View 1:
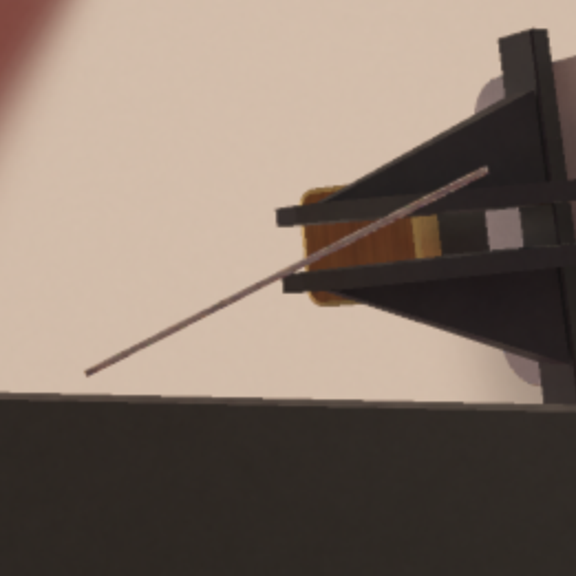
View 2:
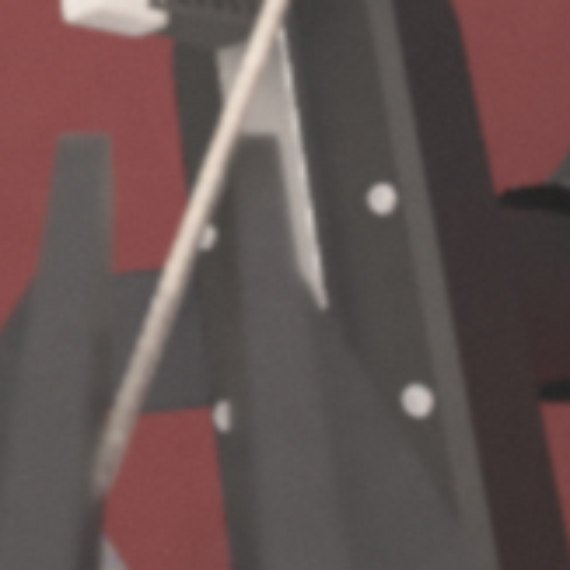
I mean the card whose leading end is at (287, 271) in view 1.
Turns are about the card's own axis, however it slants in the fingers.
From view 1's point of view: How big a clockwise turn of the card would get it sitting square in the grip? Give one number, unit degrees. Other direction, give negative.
+21.2
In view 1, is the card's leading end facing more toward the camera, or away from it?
toward
